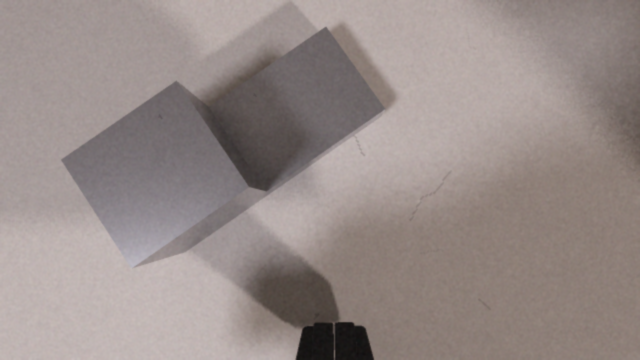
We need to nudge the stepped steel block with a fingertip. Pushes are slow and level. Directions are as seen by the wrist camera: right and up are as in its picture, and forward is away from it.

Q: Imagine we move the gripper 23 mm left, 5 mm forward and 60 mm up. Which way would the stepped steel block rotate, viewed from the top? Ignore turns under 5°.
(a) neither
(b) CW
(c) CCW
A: c

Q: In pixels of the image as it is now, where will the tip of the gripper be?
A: [258, 143]

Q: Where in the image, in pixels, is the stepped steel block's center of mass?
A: [214, 159]

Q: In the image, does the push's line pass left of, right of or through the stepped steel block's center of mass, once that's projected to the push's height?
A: Right of it

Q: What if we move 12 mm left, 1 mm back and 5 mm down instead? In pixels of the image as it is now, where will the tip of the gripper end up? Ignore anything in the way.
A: [295, 359]

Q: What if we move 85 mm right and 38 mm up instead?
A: [612, 215]
